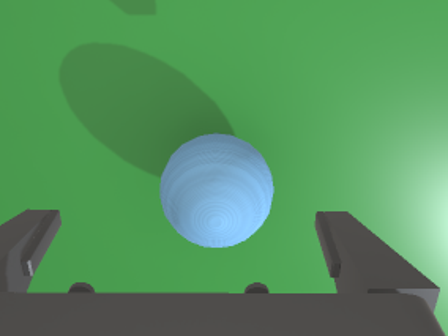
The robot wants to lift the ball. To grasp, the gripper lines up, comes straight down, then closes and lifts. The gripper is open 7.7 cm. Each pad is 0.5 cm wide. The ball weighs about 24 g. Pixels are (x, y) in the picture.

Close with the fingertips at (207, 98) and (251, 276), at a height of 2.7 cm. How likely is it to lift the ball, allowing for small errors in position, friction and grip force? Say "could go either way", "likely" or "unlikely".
could go either way
